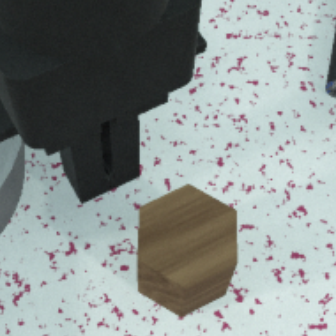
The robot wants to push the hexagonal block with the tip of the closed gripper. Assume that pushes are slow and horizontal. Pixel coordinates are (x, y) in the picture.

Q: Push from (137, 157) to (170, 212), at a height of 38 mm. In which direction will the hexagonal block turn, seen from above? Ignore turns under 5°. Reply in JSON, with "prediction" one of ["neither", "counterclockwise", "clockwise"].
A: {"prediction": "neither"}

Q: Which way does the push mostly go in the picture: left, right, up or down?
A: down
